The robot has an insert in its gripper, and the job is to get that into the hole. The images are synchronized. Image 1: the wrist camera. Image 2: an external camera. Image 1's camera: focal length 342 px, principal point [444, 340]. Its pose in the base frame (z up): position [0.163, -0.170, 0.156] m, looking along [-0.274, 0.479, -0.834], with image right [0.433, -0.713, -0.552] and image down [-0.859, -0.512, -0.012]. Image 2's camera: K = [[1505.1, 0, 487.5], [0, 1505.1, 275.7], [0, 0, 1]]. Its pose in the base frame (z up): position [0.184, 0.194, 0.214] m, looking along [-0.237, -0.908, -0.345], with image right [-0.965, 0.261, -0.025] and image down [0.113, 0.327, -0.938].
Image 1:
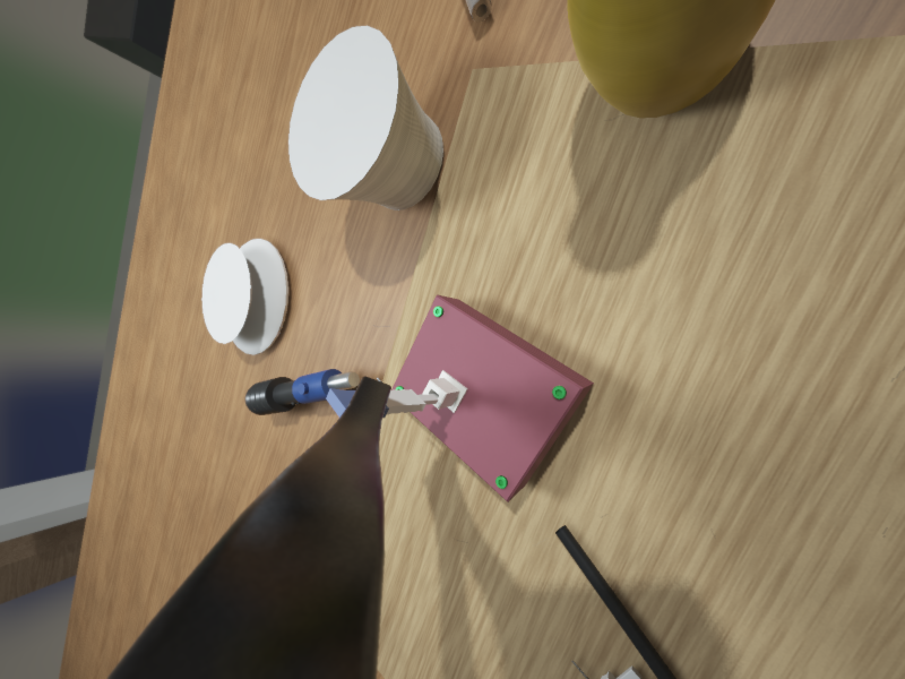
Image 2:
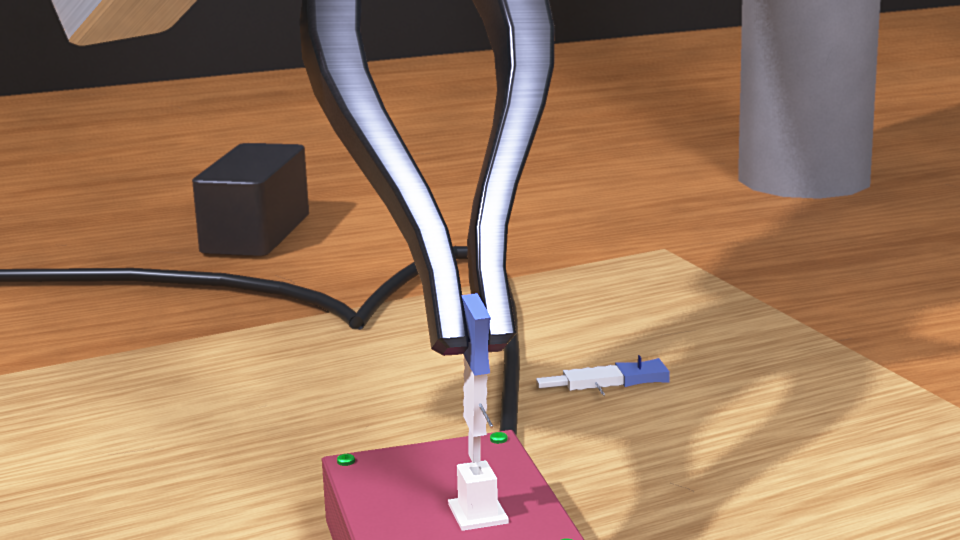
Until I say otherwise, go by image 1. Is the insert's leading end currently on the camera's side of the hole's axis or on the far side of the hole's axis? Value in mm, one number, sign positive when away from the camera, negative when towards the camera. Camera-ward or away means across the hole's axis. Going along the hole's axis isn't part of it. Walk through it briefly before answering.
Image 1: tip at [434, 398], hole at [433, 394]
Image 2: tip at [474, 458], hole at [476, 470]
Let g be the gap along the axis, d the offset away from image 1's camera, and s the offset downward in image 1
s ≈ 1.7 mm
In image 1 it looks 0.0 mm out along the axis: 0.59 g + 0.81 d - 0.01 s = 0.0
In image 2 it looks 2.9 mm out along the axis: 0.89 g - 0.23 d + 0.4 s = 2.9
Solving: g = 2.1 mm, d = -1.5 mm
Final answer: -1.5

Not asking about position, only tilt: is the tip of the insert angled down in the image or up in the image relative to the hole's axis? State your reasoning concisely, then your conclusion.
Tip at [434, 398]
30 mm back along its center line: [369, 402]
If it were straight, that would be at [377, 411]
The difference has a component of 10.3 px up in the image
At about 3.31 px/mm, that's 10.3 / 3.31 = 3.1 mm
Its tail end leans asin(3.1 / 30) = 6° that way, so its tip points down in the image
Final answer: Down

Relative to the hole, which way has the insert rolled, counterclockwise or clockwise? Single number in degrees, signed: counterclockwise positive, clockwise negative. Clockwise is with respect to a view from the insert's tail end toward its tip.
1

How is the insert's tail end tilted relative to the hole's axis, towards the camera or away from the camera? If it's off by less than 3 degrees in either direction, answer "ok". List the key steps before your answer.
If it were straight, the insert would be seen about 36° from end-on
It's seen about 42° from end-on
Its tail end leans 42 - 36 = 6° away from the camera, so its tip points towards the camera
Final answer: Away
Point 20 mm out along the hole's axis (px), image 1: [399, 401]
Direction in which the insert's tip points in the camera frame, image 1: [0.65, 0.09, 0.76]
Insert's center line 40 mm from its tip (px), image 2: [476, 311]
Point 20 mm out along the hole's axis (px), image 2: [474, 393]
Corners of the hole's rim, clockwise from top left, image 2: [469, 466], [479, 465], [484, 473], [473, 475]
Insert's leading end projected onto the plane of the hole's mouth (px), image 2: [474, 466]
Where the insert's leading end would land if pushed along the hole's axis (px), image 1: [437, 398]
